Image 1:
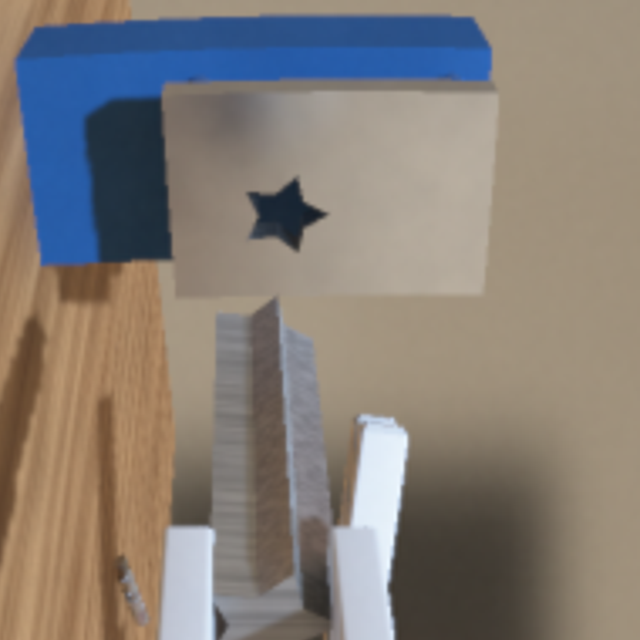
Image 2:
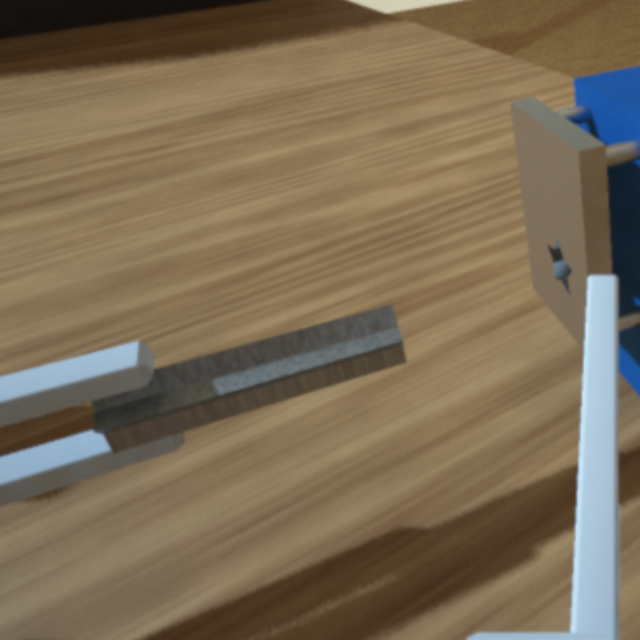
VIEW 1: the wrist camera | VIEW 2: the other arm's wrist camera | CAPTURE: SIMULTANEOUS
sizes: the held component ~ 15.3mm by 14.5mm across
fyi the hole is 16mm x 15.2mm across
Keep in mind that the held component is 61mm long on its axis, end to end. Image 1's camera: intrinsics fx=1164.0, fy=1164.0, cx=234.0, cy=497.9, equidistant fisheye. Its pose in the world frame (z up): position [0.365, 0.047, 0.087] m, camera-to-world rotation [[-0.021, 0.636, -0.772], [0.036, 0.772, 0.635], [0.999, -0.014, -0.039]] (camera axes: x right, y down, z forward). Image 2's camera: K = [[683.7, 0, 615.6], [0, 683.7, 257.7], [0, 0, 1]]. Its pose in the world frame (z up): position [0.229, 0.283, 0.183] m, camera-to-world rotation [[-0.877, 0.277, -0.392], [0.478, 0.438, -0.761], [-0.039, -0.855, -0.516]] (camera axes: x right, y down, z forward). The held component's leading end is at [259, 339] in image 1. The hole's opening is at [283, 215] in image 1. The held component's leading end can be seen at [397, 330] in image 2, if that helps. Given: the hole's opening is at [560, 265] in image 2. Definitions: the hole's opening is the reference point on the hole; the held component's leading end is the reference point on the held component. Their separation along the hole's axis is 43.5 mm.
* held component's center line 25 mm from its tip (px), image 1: [263, 435]
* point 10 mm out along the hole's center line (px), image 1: [284, 240]
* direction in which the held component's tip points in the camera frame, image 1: [0.00, -0.62, 0.78]
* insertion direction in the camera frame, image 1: [0.02, -0.64, 0.77]
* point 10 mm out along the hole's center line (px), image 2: [524, 276]
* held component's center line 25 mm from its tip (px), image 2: [287, 362]
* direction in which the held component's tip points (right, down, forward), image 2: [0.88, -0.25, 0.39]
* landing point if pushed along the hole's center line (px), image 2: [561, 278]
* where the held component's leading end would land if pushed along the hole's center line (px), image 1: [260, 214]
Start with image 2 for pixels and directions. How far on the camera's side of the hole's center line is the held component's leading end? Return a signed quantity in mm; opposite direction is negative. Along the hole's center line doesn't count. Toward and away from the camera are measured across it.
-3
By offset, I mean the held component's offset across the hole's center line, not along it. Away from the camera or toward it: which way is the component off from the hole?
away
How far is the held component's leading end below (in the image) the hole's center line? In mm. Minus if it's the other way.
+3
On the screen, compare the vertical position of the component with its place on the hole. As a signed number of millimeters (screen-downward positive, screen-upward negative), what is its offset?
+3 mm
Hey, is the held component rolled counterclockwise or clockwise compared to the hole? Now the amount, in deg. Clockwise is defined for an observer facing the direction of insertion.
2° clockwise
